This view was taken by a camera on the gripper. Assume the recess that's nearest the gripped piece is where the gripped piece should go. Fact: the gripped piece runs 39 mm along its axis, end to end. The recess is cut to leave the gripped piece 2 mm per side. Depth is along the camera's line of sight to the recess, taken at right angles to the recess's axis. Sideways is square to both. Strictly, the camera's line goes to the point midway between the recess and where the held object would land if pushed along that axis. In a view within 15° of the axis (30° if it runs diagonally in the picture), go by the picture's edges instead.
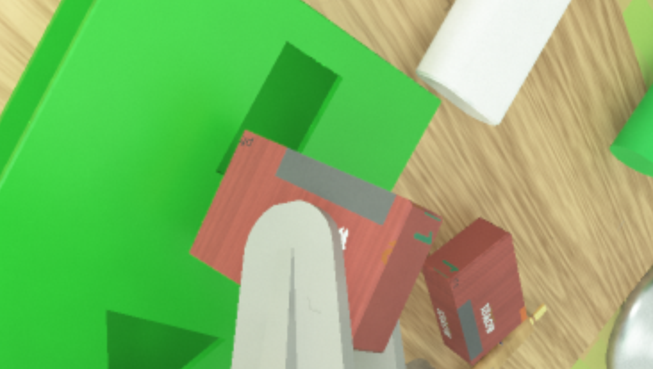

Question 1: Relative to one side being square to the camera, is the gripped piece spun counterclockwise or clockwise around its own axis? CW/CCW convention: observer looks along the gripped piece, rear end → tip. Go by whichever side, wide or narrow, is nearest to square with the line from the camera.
counterclockwise
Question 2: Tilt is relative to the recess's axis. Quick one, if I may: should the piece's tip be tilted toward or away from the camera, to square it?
Away
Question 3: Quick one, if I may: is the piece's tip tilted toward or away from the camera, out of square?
Toward
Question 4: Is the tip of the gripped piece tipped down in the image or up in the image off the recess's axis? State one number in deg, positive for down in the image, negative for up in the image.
7
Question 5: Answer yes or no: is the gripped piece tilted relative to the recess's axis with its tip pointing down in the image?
yes
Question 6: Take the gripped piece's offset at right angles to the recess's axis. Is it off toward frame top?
No
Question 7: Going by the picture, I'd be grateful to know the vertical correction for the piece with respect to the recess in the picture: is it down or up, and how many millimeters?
Up, 17.4 mm
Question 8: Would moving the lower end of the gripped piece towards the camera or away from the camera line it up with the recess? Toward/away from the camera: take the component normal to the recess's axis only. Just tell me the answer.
away
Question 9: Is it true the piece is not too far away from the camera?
Yes
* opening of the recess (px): (281, 123)
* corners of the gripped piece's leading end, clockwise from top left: (243, 132), (279, 150), (230, 259), (190, 249)
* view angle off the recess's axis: 36°
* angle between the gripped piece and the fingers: 59°
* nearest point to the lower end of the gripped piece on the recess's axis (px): (298, 132)
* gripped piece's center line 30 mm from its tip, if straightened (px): (322, 266)
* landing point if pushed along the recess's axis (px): (221, 186)
